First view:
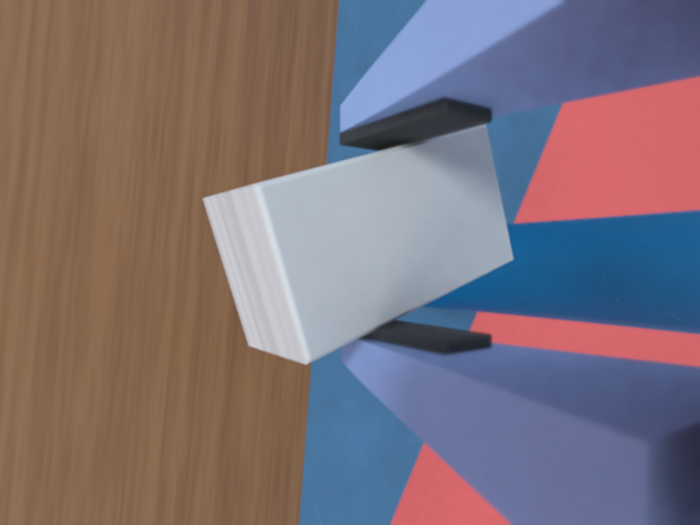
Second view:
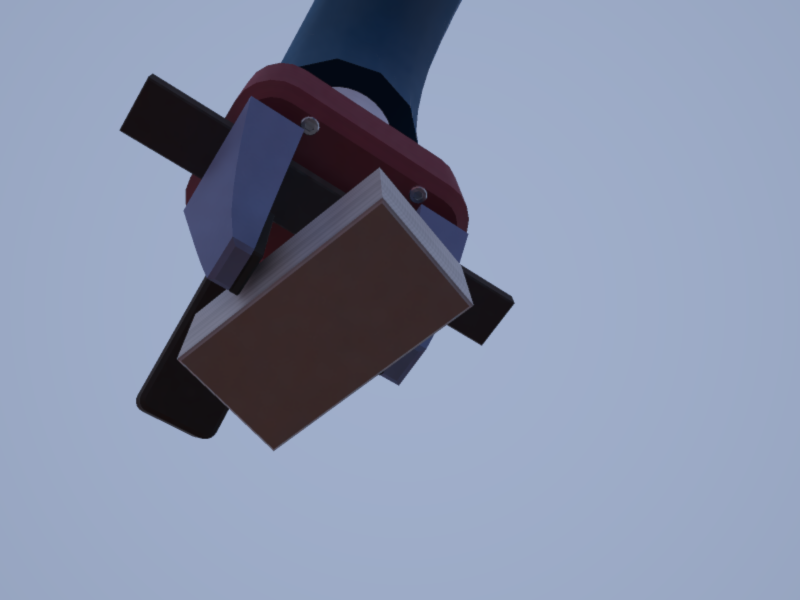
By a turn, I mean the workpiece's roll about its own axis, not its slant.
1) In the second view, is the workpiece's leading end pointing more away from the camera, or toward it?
toward
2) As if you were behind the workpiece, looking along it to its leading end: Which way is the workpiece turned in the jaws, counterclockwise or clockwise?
counterclockwise
